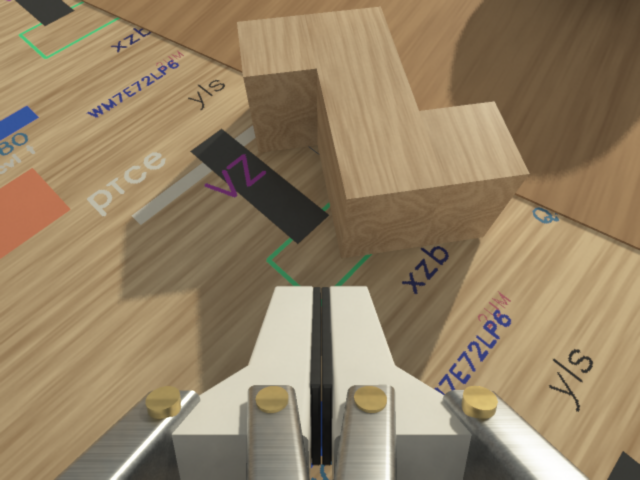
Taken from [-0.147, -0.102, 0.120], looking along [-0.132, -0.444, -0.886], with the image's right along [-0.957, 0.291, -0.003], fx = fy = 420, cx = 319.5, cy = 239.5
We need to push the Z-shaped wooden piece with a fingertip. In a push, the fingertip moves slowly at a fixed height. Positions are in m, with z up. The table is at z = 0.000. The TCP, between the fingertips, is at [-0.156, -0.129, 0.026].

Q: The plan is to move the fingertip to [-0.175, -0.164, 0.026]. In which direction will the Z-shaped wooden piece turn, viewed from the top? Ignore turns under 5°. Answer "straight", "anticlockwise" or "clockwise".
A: straight

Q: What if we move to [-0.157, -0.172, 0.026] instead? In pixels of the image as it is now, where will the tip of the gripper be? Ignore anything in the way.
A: [279, 171]

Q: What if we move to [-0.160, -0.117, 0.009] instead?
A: [353, 378]

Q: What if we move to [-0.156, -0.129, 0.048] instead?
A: [321, 284]

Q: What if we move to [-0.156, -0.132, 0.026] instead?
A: [317, 307]
